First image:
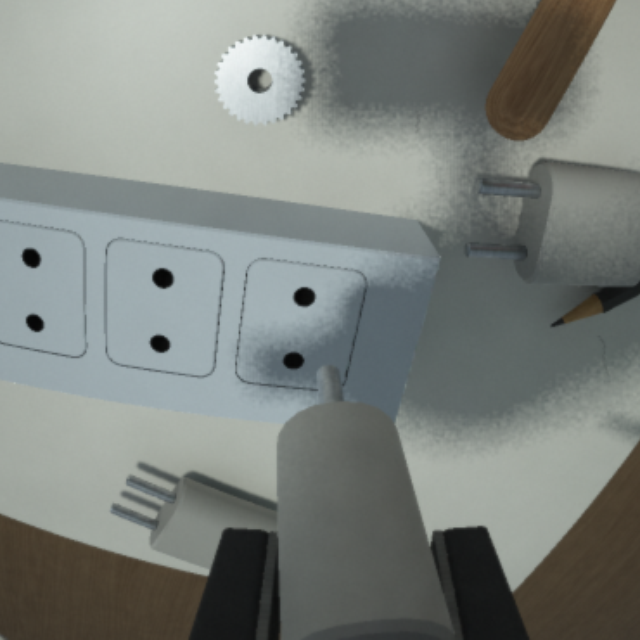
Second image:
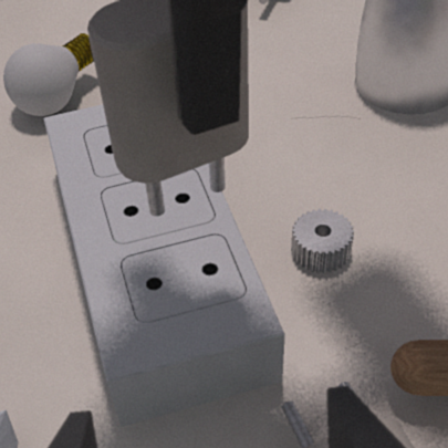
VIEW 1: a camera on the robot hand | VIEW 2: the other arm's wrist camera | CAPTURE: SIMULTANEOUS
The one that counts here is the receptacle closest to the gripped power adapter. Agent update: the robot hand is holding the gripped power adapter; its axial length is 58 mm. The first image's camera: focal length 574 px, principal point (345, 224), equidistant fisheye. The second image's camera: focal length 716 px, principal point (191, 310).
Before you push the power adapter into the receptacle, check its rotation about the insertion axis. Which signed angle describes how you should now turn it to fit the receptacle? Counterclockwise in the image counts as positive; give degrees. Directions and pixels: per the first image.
-10°
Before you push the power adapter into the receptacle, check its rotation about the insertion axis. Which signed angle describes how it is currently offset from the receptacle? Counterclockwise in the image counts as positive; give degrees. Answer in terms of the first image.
+10°
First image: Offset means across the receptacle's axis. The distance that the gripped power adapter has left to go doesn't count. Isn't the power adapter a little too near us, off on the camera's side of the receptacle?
Yes
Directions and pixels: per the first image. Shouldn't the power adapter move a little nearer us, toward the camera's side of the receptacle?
No
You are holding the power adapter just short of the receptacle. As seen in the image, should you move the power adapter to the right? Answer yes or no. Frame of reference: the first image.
No
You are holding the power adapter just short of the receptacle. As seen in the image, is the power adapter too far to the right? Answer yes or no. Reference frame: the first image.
Yes
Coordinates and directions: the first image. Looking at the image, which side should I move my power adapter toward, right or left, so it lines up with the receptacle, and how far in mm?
Left, 4.8 mm
